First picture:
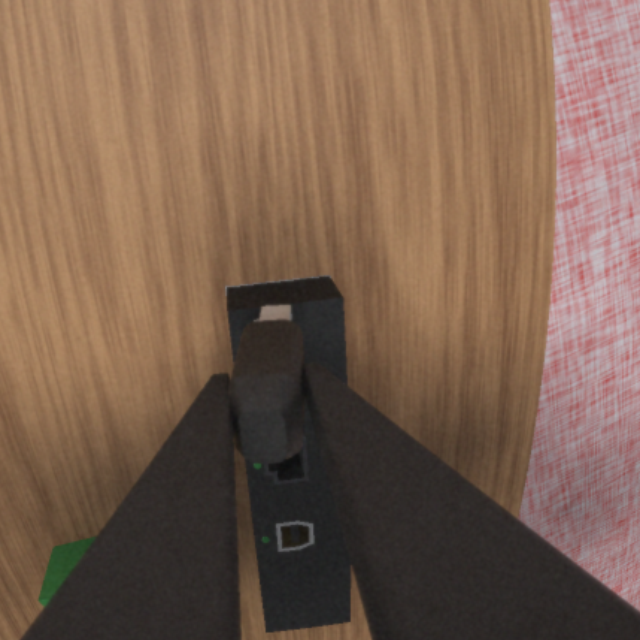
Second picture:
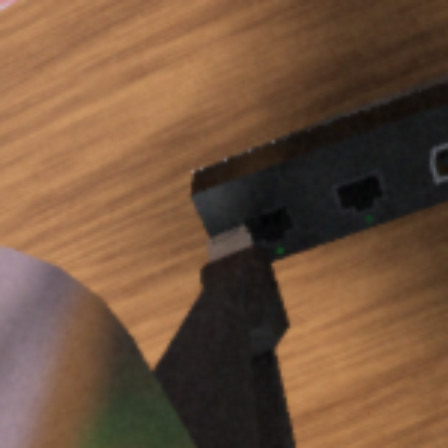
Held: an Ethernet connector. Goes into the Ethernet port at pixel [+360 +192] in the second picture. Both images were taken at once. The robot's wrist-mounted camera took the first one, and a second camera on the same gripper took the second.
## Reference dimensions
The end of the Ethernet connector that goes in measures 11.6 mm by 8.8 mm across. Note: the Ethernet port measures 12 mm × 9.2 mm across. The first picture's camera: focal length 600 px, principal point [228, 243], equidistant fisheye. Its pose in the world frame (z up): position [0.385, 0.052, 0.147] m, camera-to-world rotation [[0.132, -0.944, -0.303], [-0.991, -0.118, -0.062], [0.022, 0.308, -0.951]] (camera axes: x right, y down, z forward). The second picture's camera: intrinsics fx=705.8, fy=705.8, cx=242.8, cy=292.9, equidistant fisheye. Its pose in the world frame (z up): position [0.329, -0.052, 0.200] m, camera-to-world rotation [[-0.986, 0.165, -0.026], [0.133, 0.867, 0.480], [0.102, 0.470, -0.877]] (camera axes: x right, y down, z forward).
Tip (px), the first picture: [278, 327]
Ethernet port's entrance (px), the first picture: [289, 461]
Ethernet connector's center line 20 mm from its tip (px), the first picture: [272, 369]
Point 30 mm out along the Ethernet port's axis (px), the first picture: [303, 534]
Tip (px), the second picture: [229, 240]
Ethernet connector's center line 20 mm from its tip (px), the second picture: [239, 282]
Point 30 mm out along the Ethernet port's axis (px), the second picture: [381, 239]
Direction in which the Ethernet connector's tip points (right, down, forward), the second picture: [-0.14, -0.59, 0.79]
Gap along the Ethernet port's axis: 1.1 mm
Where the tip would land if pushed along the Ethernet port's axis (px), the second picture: [229, 239]
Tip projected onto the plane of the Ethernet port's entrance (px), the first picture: [278, 326]

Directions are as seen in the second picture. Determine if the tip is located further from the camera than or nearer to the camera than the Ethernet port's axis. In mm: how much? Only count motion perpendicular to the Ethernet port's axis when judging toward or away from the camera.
5.7 mm further

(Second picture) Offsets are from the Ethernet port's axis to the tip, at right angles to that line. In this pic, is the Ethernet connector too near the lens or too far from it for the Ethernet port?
Too far

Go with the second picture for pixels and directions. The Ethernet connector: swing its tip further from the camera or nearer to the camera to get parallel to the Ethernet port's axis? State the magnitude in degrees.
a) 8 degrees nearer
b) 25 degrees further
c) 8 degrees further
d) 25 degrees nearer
c

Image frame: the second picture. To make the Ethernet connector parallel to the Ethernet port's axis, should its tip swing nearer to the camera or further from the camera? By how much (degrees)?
8 degrees further

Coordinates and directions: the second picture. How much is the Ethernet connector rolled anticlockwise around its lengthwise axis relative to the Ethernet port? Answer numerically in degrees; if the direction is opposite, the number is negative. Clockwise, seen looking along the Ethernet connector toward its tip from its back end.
0

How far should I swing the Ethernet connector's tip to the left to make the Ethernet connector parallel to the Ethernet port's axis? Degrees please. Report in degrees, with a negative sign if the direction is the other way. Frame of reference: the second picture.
-5

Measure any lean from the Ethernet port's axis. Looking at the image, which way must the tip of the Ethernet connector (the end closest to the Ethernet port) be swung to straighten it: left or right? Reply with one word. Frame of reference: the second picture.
right
